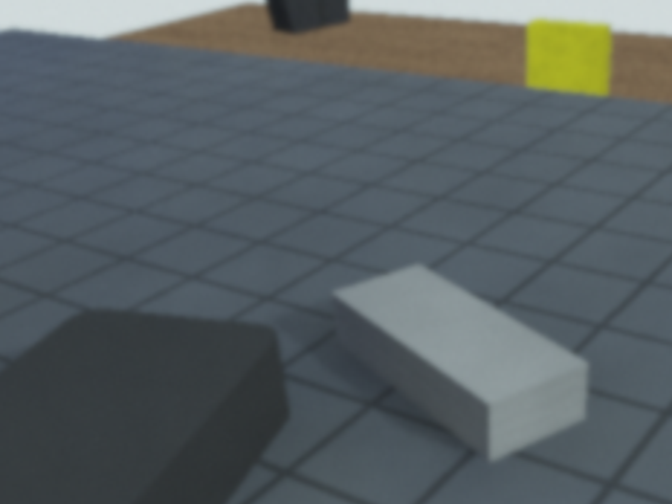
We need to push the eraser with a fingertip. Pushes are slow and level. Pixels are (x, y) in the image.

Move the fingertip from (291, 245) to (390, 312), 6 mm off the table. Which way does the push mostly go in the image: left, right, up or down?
right

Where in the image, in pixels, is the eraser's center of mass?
(450, 351)

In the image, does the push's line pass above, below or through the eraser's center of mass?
Through it

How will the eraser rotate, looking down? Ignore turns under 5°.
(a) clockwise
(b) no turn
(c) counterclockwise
b
